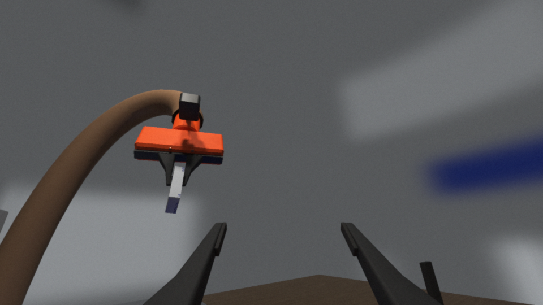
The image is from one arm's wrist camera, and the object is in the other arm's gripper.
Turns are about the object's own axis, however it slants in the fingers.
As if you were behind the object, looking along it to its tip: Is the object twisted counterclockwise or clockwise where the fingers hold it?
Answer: counterclockwise
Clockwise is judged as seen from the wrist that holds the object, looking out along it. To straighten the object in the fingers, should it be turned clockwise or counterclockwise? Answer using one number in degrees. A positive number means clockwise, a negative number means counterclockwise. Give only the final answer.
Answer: 9
